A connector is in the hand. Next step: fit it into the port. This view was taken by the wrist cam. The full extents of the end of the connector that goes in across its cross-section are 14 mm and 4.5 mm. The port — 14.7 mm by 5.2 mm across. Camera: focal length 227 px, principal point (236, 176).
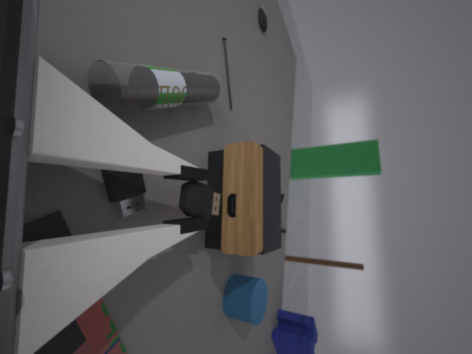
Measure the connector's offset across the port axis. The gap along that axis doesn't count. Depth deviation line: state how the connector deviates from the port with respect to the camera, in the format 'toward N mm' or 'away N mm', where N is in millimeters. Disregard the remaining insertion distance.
away 3.9 mm
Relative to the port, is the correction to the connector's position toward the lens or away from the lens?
Toward the lens
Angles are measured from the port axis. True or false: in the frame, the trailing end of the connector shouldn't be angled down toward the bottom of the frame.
False
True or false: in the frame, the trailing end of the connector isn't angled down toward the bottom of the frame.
True
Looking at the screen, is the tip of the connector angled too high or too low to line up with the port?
Too low
